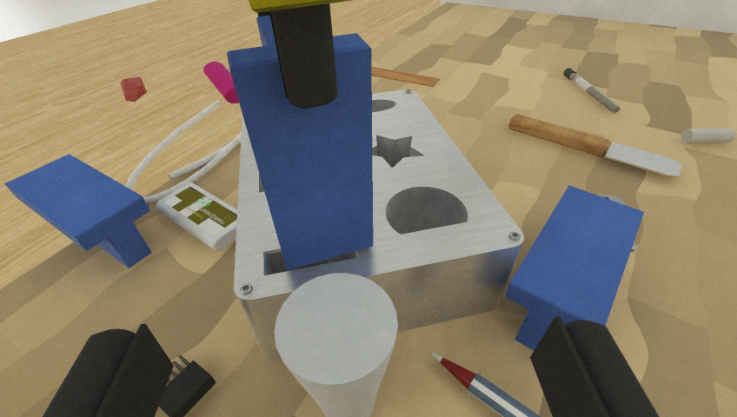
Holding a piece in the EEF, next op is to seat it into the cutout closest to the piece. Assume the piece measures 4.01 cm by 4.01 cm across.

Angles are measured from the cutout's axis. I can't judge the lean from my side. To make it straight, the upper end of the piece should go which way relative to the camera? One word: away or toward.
away

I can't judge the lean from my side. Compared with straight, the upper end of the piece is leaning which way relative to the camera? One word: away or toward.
toward

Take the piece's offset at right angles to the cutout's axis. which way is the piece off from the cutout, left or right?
right

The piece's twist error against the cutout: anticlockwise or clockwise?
The twist error is anticlockwise.
